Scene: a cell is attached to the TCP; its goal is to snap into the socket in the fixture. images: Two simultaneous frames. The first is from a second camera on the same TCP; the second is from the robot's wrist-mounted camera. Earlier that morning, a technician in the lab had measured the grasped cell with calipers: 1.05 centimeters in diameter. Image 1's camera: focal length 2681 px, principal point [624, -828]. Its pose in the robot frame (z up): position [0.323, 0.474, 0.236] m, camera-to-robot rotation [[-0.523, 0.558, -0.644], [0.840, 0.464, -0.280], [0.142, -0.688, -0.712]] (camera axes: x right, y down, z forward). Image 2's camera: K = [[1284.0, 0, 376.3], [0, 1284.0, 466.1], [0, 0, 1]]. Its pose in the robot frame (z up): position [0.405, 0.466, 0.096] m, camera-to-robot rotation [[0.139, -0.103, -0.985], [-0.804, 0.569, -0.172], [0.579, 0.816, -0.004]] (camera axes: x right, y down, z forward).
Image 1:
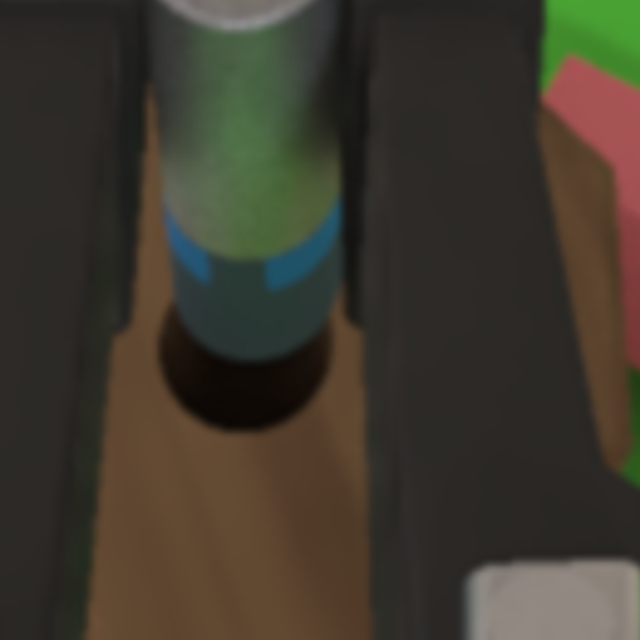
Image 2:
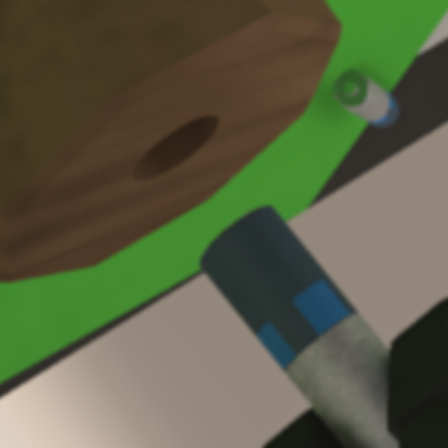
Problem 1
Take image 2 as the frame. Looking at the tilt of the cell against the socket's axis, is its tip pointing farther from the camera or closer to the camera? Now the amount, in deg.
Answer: farther, 1°

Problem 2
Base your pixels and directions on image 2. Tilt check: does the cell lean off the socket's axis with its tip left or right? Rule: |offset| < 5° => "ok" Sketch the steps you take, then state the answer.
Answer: Tip at [234, 234]
20 mm back along its center line: [348, 375]
If it were straight, that would be at [339, 382]
The difference has a component of 11.2 px right
At about 9.1 px/mm, that's 11.2 / 9.1 = 1.2 mm
Its back end leans asin(1.2 / 20) = 3° that way, so its tip points left
Answer: ok
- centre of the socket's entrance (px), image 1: [246, 342]
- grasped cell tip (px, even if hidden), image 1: [257, 276]
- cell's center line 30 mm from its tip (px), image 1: [247, 55]
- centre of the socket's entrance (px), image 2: [176, 148]
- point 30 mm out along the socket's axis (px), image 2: [333, 370]
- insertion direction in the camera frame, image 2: [-0.58, -0.82, 0.00]
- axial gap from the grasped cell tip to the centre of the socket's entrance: 11.4 mm
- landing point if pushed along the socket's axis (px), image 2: [174, 149]
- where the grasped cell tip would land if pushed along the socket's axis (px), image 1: [249, 345]

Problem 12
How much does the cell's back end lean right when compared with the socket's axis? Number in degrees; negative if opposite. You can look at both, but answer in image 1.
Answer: -4

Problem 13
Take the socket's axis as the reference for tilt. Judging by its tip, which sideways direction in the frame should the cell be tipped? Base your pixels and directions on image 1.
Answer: Left

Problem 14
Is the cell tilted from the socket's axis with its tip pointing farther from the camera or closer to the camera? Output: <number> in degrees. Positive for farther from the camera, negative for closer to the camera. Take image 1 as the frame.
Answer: 0

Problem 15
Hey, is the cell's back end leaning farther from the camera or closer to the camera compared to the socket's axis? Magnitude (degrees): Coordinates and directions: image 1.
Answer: 0°
